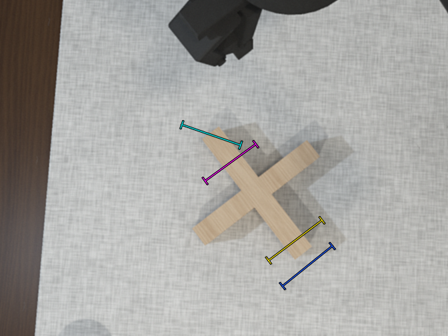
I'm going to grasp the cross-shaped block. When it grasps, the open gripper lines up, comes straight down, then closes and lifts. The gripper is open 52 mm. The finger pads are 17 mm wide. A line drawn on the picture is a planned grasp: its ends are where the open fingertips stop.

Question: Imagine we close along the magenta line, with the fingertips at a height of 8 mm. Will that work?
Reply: Yes.
